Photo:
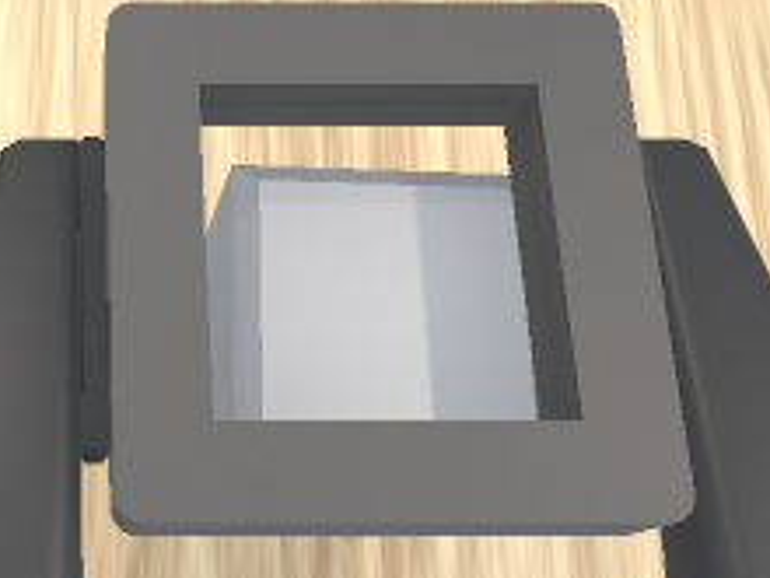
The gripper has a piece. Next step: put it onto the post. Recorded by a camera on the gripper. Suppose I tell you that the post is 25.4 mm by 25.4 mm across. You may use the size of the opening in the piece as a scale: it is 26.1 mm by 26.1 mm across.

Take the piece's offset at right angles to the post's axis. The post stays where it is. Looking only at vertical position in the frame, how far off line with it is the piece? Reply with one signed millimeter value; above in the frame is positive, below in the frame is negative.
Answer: +2.3 mm

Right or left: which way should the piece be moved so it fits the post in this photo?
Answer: right

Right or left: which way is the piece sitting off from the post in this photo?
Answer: left

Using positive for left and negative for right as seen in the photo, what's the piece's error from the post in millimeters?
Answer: +3.1 mm

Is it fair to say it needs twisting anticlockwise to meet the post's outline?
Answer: No

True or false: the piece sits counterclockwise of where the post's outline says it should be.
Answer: True.
